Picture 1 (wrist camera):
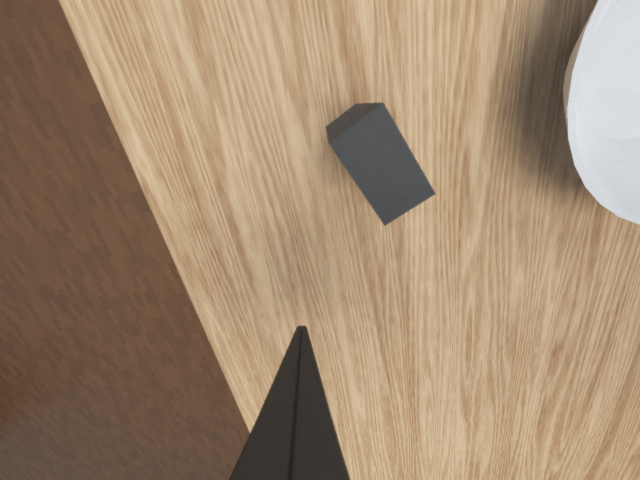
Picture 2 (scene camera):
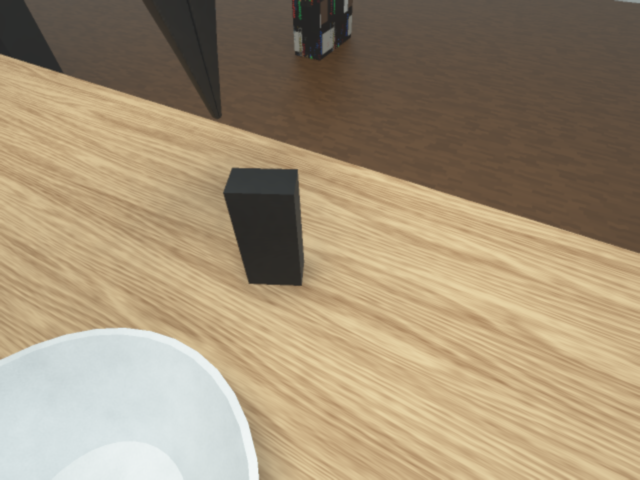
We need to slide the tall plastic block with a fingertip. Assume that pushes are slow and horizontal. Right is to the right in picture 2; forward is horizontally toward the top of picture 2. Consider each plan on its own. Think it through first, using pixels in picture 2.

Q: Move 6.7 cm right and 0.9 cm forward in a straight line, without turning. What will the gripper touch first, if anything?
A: Path of the gripper's tip: [217, 117] to [309, 110]
Height above the table: 8.7 cm to 8.7 cm
Nothing is in the way.
Answer: Nothing

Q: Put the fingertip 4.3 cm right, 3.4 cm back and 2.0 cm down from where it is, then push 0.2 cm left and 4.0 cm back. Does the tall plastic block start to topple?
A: Center of mass: [270, 233]
Path: [274, 168] to [266, 206]
The push is 6.7 cm up, and the edge of the base is 1.2 cm past the center of mass.
Tipping takes table friction over about 0.2, and most tables have more.
Answer: Yes
